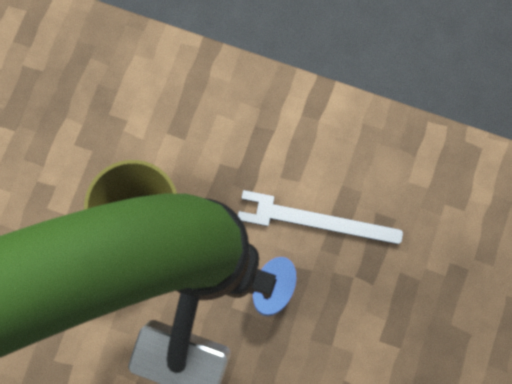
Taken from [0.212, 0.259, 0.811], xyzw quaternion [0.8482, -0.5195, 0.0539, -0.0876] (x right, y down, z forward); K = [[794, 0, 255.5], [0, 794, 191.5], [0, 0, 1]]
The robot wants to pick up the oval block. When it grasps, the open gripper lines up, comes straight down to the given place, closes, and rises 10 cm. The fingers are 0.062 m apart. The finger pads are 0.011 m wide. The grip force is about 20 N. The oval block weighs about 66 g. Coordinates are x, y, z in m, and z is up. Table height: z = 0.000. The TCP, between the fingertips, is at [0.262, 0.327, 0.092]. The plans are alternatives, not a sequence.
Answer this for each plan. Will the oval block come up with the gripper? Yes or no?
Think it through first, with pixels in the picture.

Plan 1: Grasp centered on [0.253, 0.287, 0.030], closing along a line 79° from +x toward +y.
Open fingertips: [224, 287] and [274, 327]
Their height above the table: 0.030 m
Way in: clear.
The fingers overlap it by 0.013 m from their tips.
They only catch its edge, so the first finger pushes it aside.
Answer: No

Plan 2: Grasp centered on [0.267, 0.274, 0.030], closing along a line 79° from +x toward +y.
Open fingertips: [242, 280] and [292, 320]
Their height above the table: 0.030 m
Way in: clear.
The fingers overlap it by 0.013 m from their tips.
Width at the pads: 0.035 m
Once gripped, the pads press on it about 15° from head-on.
Weight: about 66 g
Center of mass: [274, 287], 0.015 m horizontally from the middle of where it's gripped
The pads can hold that.
Answer: Yes

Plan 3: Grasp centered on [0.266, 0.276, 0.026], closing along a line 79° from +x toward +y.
Open fingertips: [240, 281] and [290, 320]
Their height above the table: 0.026 m
Way in: clear.
The fingers overlap it by 0.017 m from their tips.
Width at the pads: 0.035 m
Once gripped, the pads press on it about 15° from head-on.
Weight: about 66 g
Center of mass: [274, 287], 0.016 m horizontally from the middle of where it's gripped
The pads can hold that.
Answer: Yes

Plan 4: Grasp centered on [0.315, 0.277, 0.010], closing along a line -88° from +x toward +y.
Open fingertips: [258, 245] and [313, 271]
Their height above the table: 0.010 m
Way in: clear.
The fingers overlap it by 0.032 m from their tips.
They only catch its edge, so the first finger pushes it aside.
Answer: No

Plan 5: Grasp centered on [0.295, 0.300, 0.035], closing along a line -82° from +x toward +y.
Open fingertips: [227, 251] and [286, 272]
Their height above the table: 0.035 m
Way in: a finger hits the oval block at [286, 276].
Answer: No
